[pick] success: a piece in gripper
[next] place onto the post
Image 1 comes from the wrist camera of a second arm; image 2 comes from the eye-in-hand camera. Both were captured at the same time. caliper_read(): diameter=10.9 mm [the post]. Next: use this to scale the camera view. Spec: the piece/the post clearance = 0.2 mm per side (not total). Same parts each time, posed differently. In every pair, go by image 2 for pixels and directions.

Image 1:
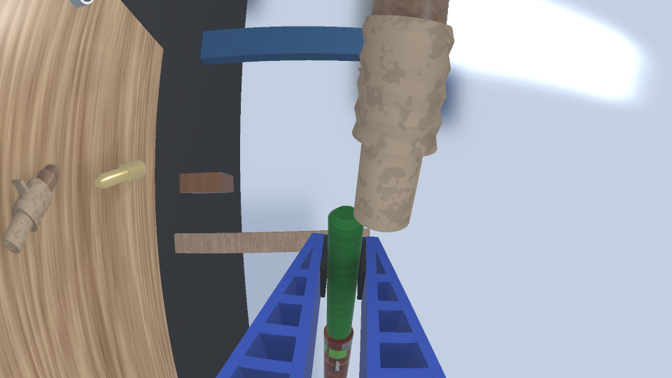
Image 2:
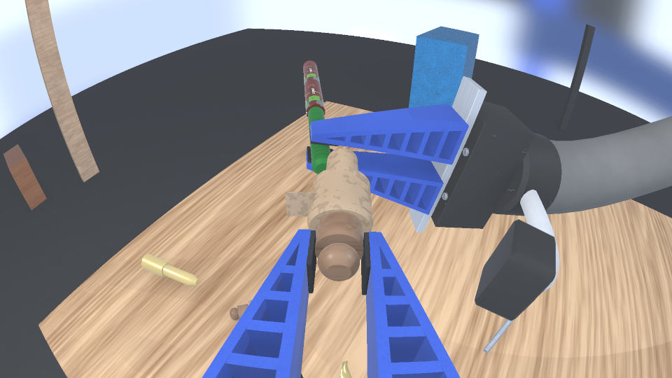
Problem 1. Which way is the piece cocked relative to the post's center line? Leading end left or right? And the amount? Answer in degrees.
right, 7.5 deg
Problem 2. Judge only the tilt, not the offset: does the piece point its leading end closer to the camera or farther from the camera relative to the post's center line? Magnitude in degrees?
farther, 4.9 deg
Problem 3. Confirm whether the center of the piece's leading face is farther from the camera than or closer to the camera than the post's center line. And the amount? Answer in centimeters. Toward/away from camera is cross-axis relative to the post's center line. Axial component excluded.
closer, 0.63 cm

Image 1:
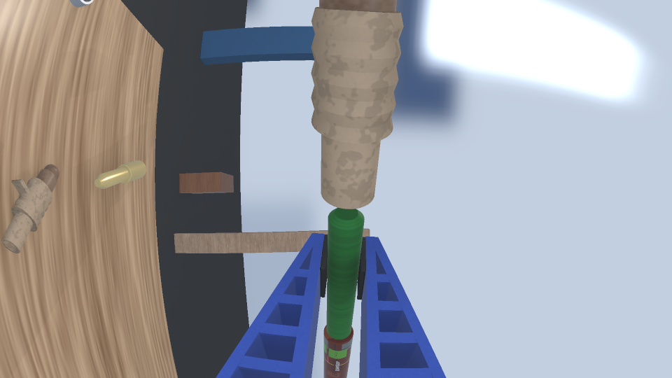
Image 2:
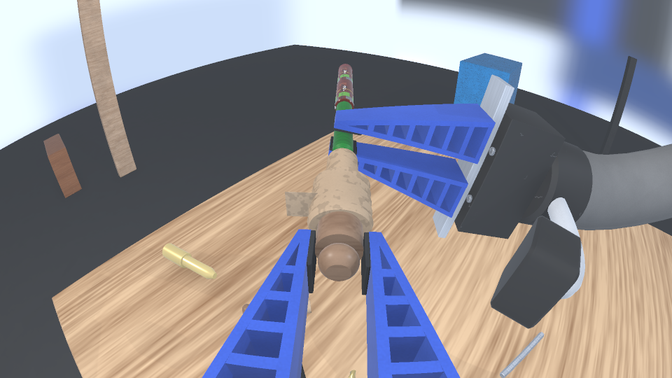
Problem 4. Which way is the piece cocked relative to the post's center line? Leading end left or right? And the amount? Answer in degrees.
0.0 deg
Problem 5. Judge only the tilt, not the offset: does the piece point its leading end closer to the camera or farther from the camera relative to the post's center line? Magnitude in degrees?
0.0 deg
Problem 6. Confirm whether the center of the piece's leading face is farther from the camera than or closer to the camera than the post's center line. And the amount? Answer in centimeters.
0.00 cm

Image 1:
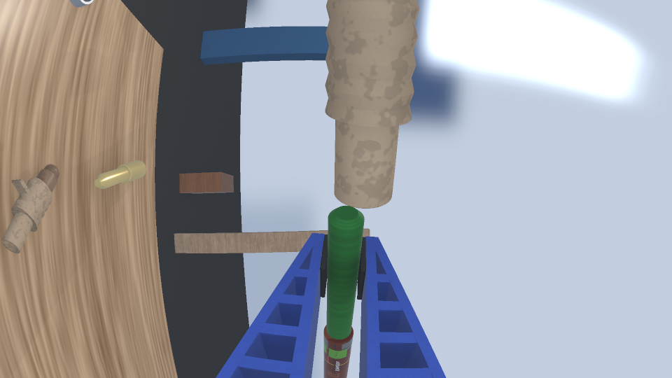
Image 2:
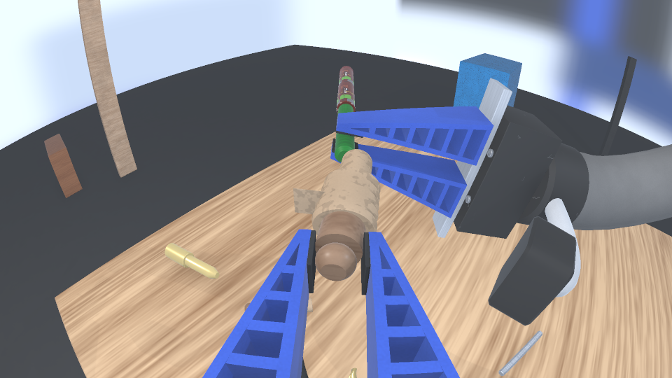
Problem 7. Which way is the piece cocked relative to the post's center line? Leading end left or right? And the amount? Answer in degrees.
right, 7.2 deg
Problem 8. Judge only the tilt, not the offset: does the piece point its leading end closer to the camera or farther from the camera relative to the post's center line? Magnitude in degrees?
farther, 0.5 deg
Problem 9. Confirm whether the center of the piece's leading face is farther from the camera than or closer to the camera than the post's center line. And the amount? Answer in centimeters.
closer, 0.27 cm
